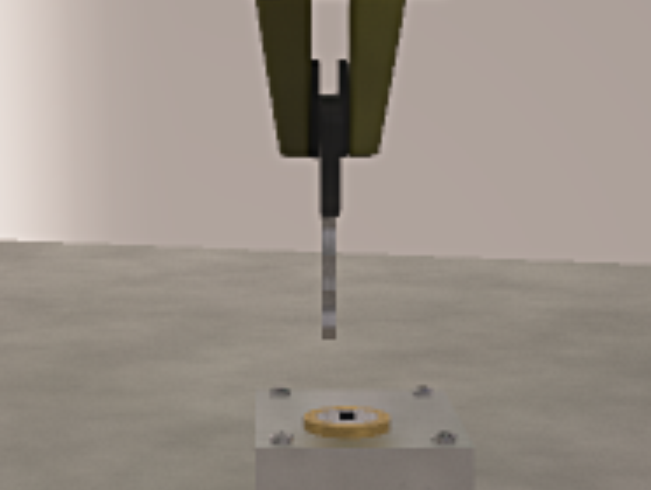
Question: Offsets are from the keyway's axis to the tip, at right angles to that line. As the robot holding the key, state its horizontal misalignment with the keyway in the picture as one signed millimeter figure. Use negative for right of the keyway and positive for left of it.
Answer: +4.1 mm
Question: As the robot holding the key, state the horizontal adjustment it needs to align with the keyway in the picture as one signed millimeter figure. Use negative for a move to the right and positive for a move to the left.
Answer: -4.1 mm
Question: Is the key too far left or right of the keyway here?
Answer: left
